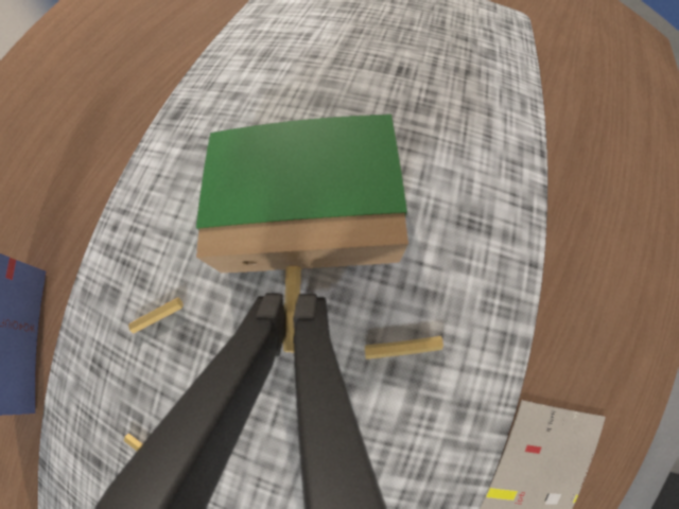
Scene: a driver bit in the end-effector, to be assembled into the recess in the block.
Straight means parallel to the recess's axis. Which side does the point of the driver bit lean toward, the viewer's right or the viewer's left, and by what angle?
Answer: The viewer's right, 3°
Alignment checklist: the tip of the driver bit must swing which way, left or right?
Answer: left
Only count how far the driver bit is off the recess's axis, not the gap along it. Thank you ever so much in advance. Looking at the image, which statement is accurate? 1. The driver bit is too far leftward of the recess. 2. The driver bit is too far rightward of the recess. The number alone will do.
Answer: 2
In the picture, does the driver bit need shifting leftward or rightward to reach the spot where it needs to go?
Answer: It needs shifting leftward.
